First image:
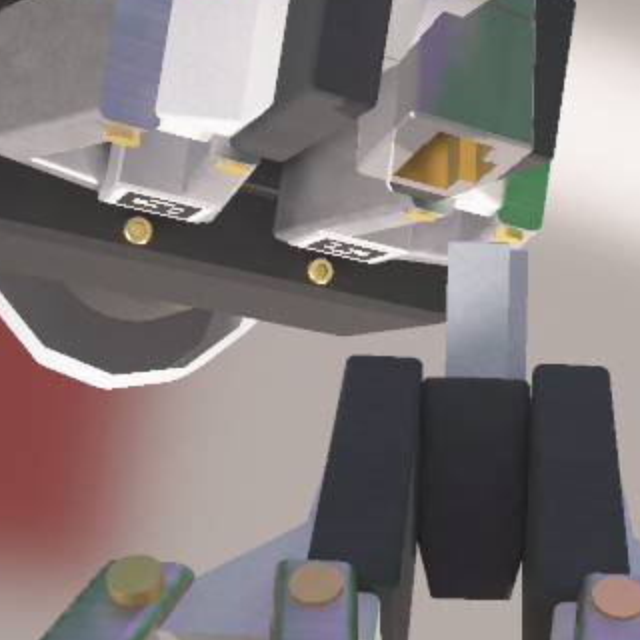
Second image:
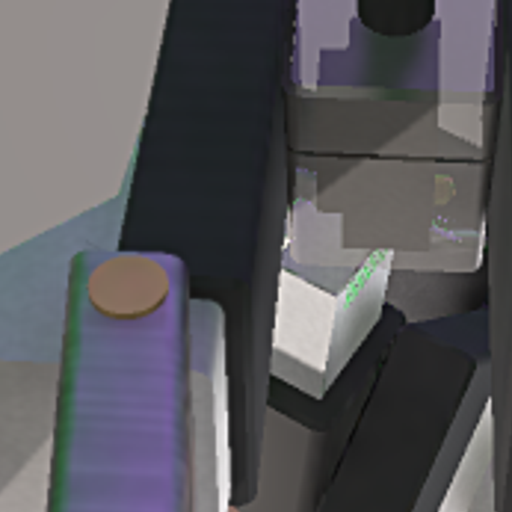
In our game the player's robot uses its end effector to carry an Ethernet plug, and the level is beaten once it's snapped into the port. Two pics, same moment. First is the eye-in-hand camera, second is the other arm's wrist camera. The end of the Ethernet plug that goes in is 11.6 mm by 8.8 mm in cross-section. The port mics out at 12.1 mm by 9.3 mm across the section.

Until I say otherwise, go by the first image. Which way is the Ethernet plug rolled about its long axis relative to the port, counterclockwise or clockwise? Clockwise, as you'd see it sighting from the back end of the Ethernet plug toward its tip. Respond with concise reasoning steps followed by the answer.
Across its tip, its midline runs from (439, 250) to (517, 252)
Matched to the port, that would run from (443, 247) to (512, 256)
So it's rolled about 27° counterclockwise
=> counterclockwise

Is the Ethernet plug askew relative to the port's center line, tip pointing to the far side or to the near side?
near side

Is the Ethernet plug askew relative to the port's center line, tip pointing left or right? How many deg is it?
left, 1°

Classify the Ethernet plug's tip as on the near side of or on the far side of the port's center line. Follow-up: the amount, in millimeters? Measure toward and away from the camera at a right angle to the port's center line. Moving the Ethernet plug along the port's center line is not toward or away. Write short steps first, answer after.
The first image: tip at (478, 251), port at (442, 161)
The second image: tip at (337, 237), port at (388, 187)
Let g be the gap along the axis, d the offset away from the first image's camera, and s the offset to the right in the first image
s ≈ 4.4 mm
In the first image it looks 9.7 mm out along the axis: 0.88 g + 0.47 d - 0.01 s = 9.7
In the second image it looks 4.7 mm out along the axis: 0.54 g + 0.75 d - 0.38 s = 4.7
Solving: g = 10.6 mm, d = 0.9 mm
=> far side, 0.9 mm
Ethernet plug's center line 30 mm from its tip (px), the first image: (471, 519)
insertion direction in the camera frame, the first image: [0.03, -0.96, 0.27]
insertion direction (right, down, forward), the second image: [-0.01, -0.61, -0.79]
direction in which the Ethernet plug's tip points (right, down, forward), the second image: [0.10, -0.74, -0.67]
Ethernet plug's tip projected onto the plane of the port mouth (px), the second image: (337, 171)
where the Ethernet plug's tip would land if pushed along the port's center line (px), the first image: (481, 166)

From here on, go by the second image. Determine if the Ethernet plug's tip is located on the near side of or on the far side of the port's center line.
far side

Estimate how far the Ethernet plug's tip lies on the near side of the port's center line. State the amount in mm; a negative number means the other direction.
-1.4
